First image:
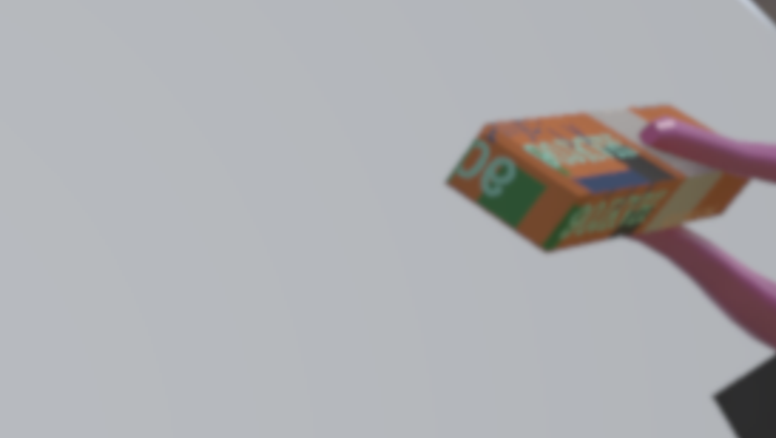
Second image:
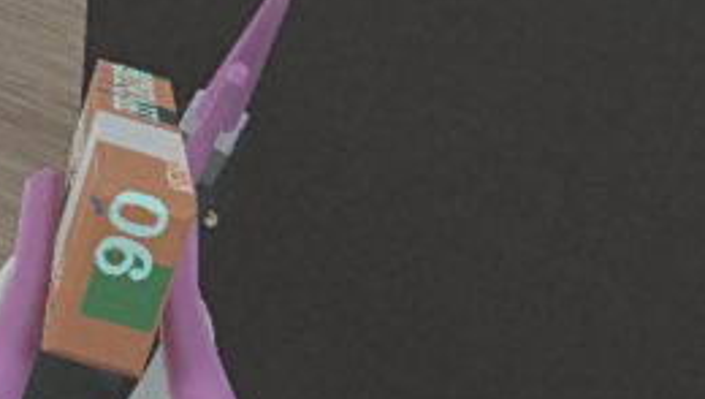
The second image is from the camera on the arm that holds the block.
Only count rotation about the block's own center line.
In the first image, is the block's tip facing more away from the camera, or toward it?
toward
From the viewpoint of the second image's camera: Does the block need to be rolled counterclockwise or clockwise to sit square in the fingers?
counterclockwise
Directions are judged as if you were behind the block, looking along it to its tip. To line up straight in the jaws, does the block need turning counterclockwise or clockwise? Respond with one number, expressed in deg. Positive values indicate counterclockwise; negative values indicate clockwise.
14
